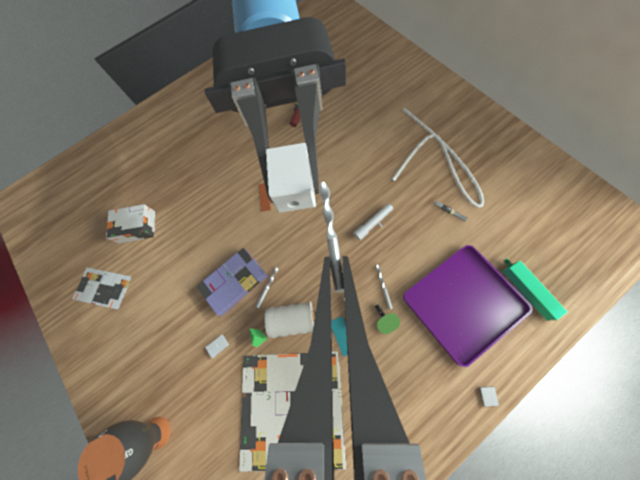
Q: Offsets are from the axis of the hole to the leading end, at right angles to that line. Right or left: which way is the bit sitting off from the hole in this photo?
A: right
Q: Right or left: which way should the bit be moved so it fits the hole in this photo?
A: left
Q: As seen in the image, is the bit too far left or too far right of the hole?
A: Too far right
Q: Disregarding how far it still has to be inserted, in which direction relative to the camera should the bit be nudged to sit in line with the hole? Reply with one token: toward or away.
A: away
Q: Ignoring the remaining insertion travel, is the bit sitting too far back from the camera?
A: No.
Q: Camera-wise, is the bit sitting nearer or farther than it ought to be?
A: nearer
